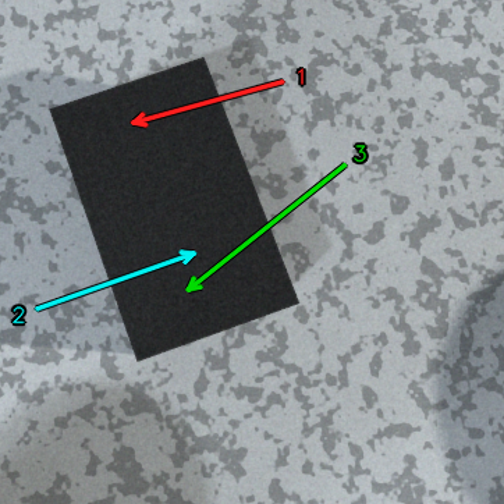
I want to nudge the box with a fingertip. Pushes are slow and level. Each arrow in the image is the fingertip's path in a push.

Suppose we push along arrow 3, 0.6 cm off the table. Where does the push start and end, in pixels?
From [344, 165] to [188, 289]

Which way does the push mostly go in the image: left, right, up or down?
left

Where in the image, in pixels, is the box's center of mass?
[167, 215]

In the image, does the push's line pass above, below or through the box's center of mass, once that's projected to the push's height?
Below it

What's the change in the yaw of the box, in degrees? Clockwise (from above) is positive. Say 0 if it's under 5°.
40
